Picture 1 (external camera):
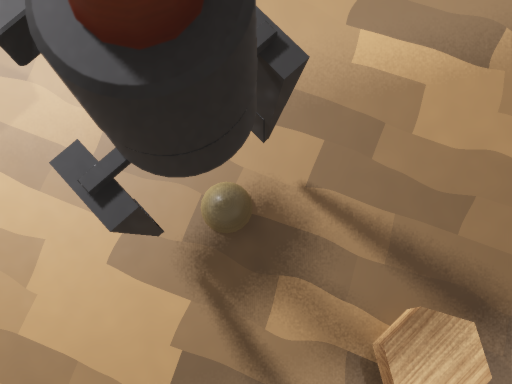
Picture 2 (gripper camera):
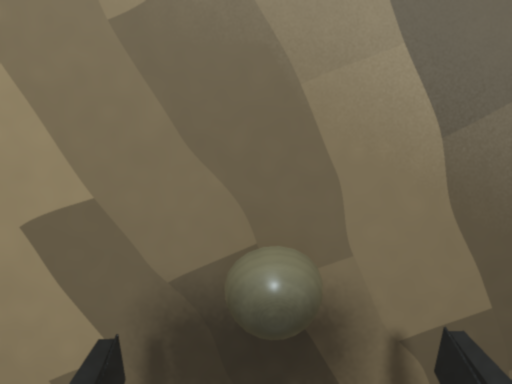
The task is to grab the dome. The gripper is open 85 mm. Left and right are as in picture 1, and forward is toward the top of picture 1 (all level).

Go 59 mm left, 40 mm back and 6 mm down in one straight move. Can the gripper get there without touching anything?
Yes
